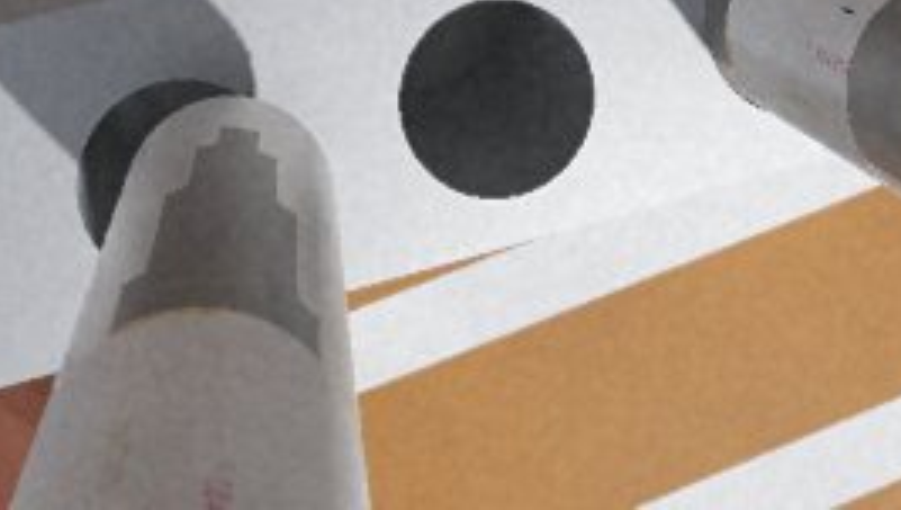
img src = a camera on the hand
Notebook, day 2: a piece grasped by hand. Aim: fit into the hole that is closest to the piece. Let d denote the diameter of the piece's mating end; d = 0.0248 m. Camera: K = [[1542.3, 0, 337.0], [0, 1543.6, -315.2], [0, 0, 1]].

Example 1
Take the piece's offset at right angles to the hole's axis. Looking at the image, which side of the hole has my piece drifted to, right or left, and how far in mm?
Right, 5.7 mm
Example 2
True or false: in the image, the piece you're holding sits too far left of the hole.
False
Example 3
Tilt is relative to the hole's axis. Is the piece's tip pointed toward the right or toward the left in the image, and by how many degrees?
Toward the right, 5°
